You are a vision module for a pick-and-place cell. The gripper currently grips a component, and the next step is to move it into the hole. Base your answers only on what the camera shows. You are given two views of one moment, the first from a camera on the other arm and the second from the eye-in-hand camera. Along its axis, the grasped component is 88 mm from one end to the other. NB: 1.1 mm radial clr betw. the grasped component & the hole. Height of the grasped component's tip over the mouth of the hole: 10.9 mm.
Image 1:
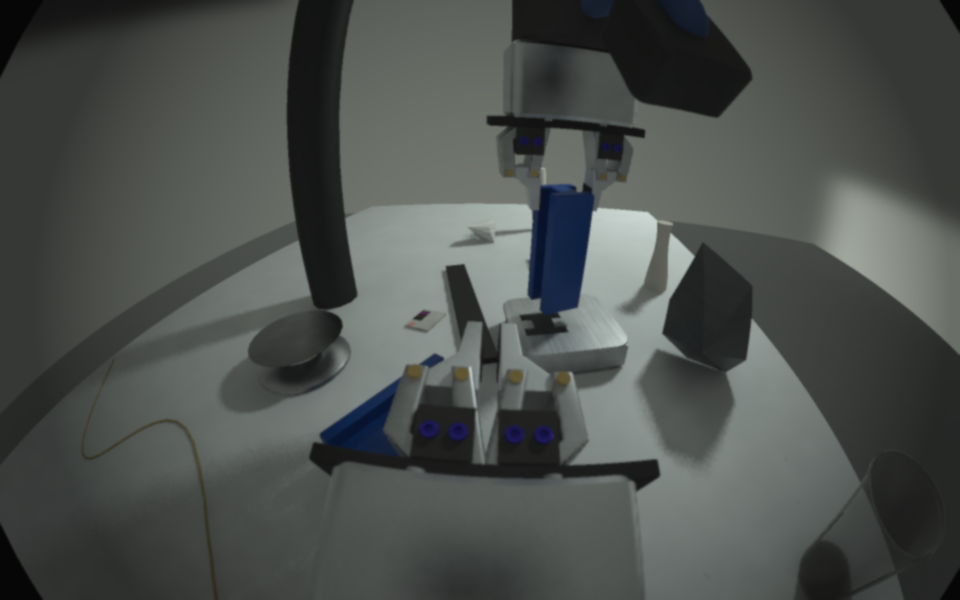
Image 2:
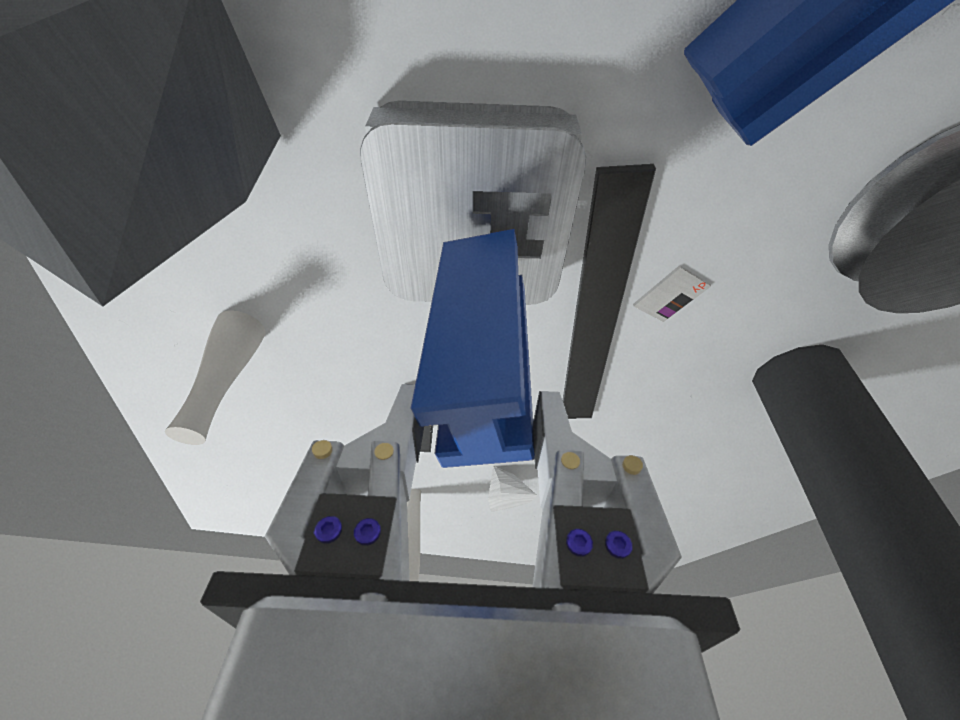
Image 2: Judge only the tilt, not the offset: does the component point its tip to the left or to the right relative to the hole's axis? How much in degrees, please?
1° right
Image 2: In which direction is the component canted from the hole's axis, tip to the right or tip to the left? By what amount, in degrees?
1° right
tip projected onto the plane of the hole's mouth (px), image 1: (551, 314)
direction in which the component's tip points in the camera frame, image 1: [-0.01, 0.84, 0.54]
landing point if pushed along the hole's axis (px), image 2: (485, 249)
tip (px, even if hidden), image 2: (485, 265)
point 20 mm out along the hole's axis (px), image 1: (544, 299)
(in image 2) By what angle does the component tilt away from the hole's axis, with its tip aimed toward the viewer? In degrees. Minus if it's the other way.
-6
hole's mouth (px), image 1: (543, 323)
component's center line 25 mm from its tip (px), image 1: (555, 273)
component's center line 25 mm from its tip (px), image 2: (483, 300)
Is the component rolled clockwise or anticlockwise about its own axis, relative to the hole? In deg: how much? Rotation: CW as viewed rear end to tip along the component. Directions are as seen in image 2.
14° anticlockwise
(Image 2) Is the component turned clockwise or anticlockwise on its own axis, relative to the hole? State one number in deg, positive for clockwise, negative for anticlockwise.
-14
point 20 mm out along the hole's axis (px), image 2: (510, 256)
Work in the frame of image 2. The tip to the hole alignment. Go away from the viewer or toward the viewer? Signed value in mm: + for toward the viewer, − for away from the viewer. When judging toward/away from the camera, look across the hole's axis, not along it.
10.9
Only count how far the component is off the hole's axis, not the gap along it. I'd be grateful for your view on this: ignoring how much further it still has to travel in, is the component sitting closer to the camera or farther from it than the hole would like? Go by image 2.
farther
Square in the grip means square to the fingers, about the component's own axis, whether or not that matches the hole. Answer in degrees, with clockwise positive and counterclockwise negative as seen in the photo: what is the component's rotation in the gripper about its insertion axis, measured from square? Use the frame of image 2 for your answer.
-14°
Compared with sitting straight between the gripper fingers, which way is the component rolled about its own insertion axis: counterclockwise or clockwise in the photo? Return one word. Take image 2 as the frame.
counterclockwise
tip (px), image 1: (552, 302)
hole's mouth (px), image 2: (509, 227)
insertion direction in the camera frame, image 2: [0.02, -0.78, 0.63]
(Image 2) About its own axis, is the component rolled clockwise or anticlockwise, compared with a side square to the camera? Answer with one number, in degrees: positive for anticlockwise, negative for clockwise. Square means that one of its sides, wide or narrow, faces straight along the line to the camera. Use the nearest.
14
